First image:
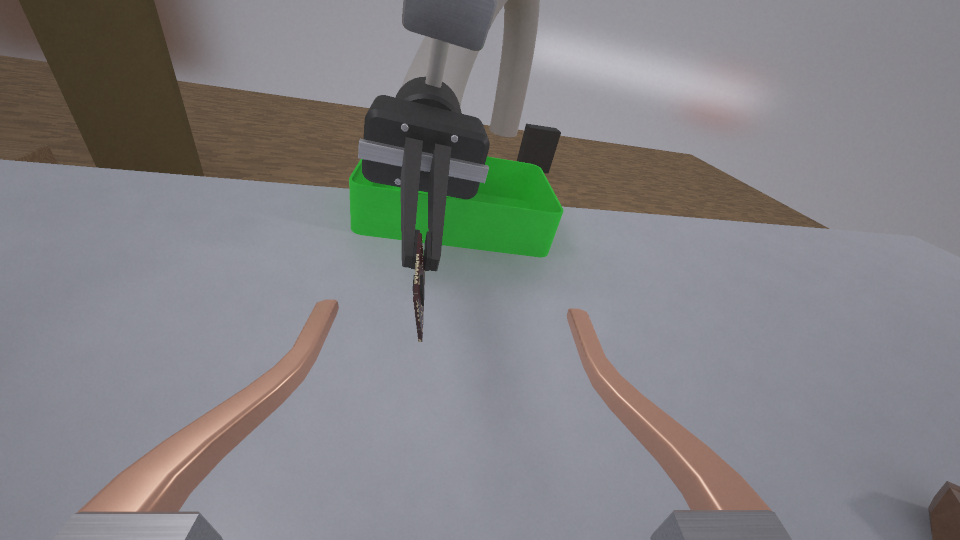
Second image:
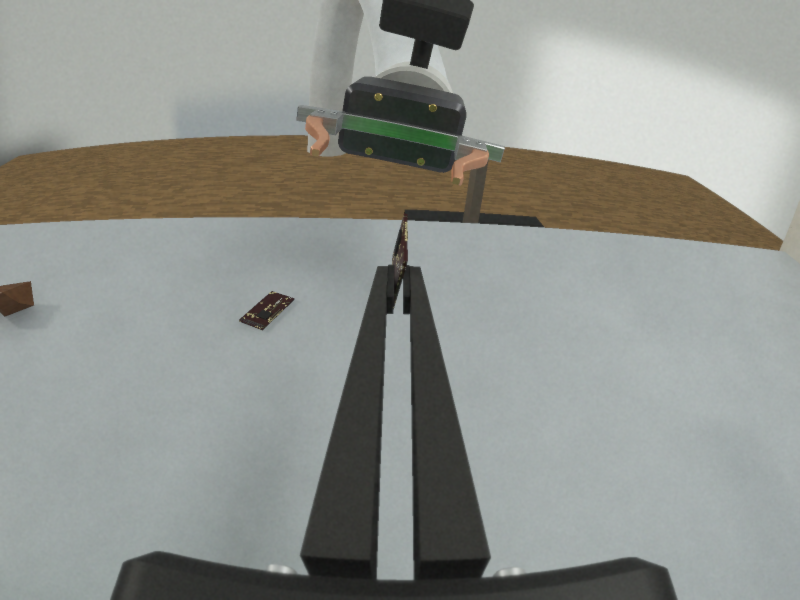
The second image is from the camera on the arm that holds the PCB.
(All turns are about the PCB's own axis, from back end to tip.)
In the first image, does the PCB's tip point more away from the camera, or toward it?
toward
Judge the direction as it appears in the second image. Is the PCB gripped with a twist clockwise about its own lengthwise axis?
yes
